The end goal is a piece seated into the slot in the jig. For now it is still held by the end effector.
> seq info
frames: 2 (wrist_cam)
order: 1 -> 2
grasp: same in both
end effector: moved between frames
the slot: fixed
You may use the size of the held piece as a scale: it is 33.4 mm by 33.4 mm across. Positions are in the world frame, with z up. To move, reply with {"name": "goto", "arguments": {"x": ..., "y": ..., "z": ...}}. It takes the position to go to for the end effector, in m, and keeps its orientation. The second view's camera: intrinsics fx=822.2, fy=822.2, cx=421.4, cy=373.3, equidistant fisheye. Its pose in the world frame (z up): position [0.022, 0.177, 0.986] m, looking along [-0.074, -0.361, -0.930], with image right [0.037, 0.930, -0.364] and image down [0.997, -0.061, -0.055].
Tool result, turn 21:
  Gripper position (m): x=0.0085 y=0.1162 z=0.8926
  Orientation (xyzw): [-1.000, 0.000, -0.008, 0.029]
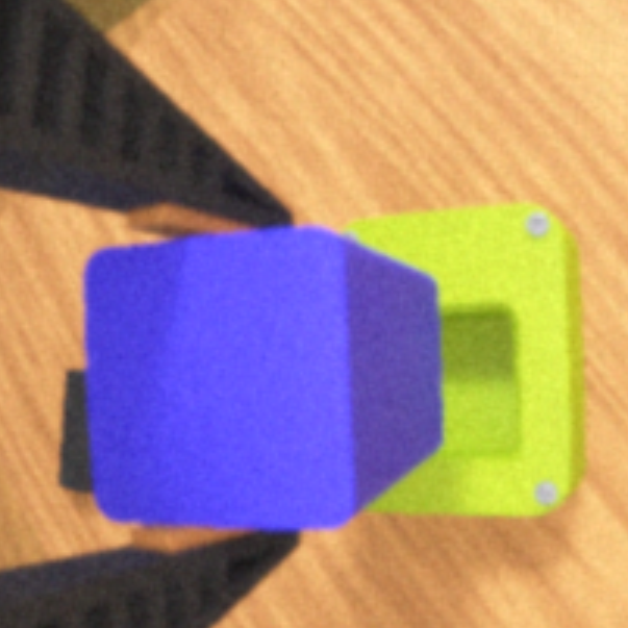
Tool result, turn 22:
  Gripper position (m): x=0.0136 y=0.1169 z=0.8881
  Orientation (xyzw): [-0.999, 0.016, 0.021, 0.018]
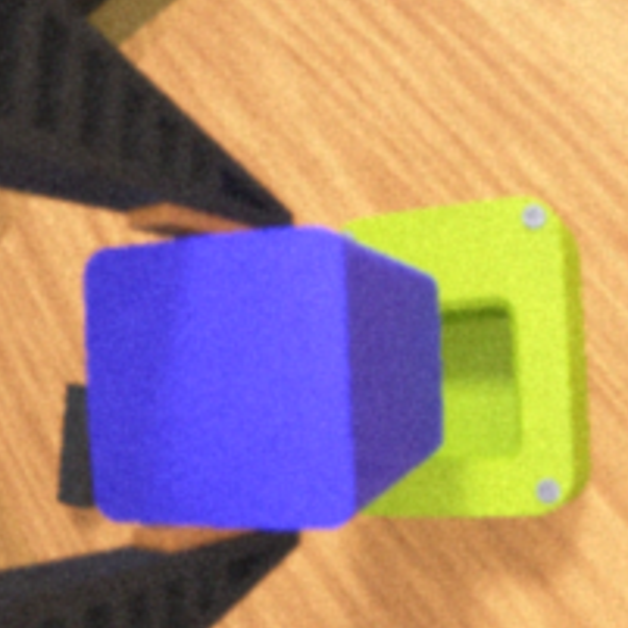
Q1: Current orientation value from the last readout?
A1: [-0.999, 0.016, 0.021, 0.018]
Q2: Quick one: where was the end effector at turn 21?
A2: x=0.0085 y=0.1162 z=0.8926
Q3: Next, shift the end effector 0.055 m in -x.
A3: {"name": "goto", "arguments": {"x": -0.0414, "y": 0.1169, "z": 0.8881}}
